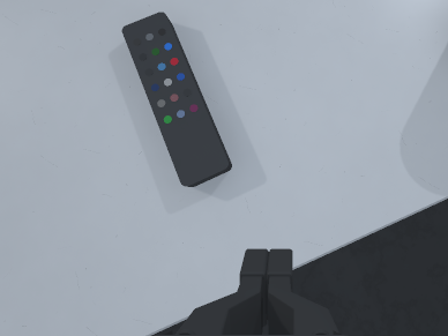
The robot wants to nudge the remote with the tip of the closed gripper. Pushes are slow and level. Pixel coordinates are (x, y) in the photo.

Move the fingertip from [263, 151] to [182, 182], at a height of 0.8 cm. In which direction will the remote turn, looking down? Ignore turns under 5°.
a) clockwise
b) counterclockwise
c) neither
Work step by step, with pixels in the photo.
In the photo, it goes mostly left.
The center of mass is at [176, 96].
The push's line passes below the center of mass.
Pushing left, below the center of mass, turns it clockwise.
Answer: a
